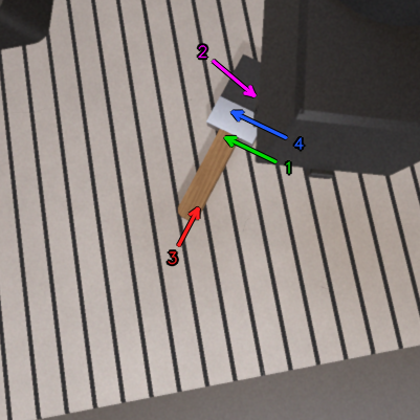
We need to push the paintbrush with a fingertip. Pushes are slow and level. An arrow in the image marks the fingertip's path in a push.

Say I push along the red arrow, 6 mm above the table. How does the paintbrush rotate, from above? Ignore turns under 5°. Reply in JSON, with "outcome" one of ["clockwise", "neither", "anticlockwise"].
{"outcome": "neither"}
